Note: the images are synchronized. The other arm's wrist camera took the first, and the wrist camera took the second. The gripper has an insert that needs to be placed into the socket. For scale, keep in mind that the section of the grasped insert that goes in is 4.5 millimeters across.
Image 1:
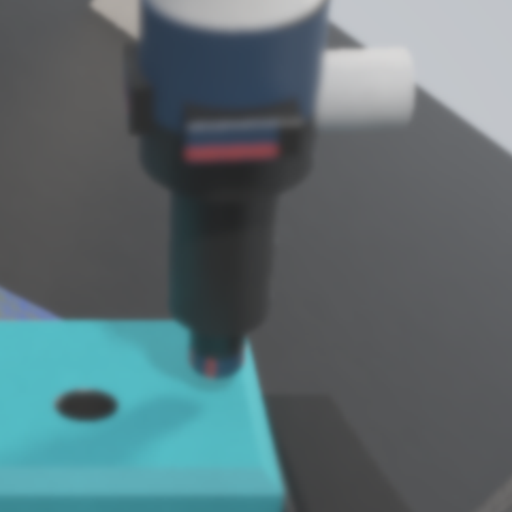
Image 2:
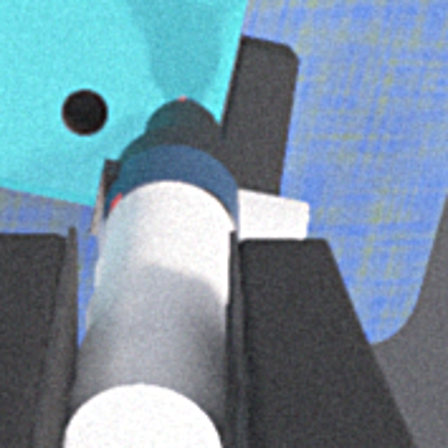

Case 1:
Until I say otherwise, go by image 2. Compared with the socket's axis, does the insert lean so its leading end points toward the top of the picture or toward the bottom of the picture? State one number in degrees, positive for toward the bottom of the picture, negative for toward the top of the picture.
-10.2

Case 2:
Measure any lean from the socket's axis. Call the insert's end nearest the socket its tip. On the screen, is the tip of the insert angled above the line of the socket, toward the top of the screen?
Yes

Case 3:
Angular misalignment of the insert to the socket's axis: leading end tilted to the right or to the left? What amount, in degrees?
4.1° right

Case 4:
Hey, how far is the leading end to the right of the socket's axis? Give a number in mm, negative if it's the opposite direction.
10.5
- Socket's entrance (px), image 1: (86, 404)
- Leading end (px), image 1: (216, 361)
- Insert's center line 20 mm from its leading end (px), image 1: (226, 143)
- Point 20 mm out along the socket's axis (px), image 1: (88, 165)
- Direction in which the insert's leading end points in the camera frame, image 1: [0.03, 0.76, 0.64]
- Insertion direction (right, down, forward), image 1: [0.00, 0.87, 0.49]
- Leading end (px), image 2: (185, 116)
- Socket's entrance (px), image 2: (84, 112)
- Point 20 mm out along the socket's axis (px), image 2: (78, 149)
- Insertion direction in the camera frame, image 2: [0.00, -0.21, 0.98]
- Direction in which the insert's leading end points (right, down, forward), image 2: [0.08, -0.38, 0.92]
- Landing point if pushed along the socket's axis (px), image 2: (184, 112)
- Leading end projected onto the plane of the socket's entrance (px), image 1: (214, 389)

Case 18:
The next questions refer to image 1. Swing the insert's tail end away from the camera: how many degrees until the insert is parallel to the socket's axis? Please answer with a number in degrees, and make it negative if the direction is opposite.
11.0

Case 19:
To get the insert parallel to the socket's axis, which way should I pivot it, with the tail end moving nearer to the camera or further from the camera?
Further
